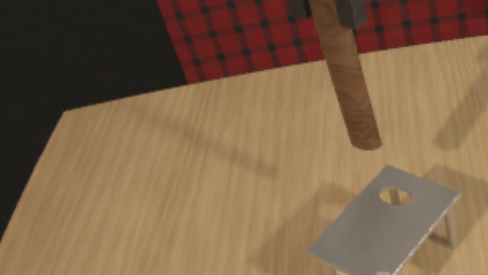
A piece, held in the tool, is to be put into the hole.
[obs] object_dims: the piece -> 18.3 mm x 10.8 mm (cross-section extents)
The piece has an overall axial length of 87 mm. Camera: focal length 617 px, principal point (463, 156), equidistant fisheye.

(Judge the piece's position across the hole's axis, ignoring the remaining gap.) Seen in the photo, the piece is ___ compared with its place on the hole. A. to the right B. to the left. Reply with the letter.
B
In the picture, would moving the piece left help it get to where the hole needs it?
No
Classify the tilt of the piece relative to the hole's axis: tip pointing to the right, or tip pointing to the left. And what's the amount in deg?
2° right
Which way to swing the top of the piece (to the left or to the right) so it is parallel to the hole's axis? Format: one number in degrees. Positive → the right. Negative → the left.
2
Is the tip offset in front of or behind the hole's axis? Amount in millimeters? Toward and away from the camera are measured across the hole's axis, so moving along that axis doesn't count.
19 mm behind
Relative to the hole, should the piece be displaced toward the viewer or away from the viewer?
Toward the viewer
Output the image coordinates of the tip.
(366, 142)
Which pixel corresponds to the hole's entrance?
(395, 195)
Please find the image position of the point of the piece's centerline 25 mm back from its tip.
(354, 102)
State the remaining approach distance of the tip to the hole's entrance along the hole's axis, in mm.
23 mm
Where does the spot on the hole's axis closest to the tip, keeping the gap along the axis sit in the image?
(388, 162)
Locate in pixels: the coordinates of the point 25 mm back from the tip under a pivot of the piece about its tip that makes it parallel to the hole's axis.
(356, 102)
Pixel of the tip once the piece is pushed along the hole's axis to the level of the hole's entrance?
(374, 175)
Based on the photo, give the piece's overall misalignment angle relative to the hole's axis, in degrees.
2
